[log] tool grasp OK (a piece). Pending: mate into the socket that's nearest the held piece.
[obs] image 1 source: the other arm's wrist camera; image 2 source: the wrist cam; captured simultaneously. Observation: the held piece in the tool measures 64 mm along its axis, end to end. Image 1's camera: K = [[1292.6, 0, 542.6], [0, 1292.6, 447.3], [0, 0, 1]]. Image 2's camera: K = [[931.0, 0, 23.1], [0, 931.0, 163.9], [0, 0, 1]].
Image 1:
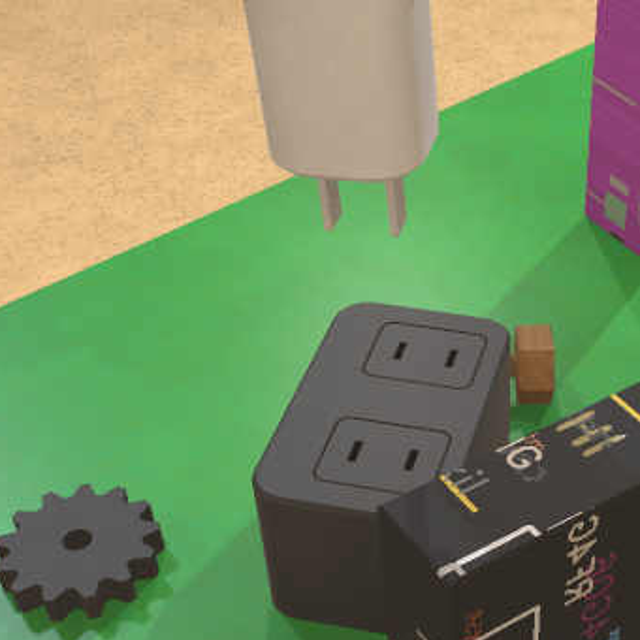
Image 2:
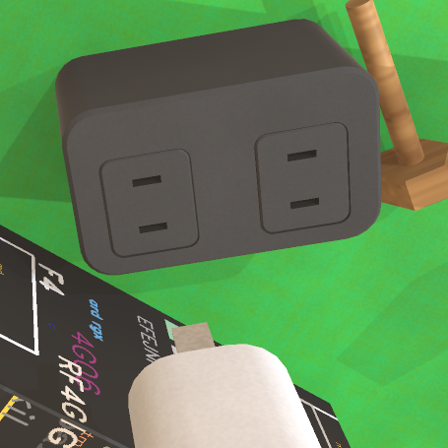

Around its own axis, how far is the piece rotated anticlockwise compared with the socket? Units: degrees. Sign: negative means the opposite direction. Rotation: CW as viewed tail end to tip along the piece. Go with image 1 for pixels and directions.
1.2
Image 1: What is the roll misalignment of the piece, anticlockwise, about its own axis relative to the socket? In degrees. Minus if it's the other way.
1.2
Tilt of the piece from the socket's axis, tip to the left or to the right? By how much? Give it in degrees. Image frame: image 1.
Right, 2.4°
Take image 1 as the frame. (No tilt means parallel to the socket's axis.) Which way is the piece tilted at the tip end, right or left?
Right
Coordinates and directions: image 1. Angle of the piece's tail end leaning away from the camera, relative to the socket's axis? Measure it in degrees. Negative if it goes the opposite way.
0.6
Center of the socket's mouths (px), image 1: (383, 455)
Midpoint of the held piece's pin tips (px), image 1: (366, 225)
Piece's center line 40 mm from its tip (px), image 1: (340, 21)
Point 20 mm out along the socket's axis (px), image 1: (378, 385)
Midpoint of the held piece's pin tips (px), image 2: (194, 357)
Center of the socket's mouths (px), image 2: (150, 204)
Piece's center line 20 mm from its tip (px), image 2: (215, 429)
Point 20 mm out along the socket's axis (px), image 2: (162, 247)
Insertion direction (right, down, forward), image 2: [-0.01, -0.42, 0.91]
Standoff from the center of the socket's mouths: 59.1 mm
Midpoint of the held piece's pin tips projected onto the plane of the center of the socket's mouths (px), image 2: (149, 204)
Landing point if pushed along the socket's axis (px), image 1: (383, 455)
